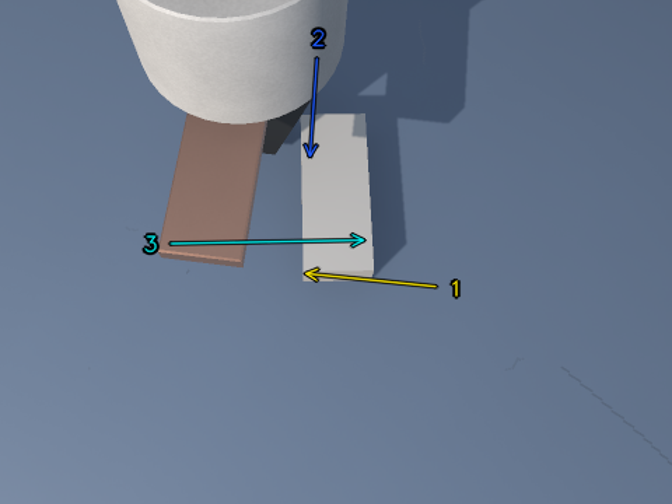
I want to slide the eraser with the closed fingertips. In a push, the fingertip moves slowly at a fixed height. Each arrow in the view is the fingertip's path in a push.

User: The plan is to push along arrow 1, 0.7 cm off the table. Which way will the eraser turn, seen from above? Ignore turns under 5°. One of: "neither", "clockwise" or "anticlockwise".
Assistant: clockwise

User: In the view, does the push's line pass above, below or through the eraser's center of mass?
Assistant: Below it

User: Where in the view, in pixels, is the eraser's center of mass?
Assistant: (334, 195)
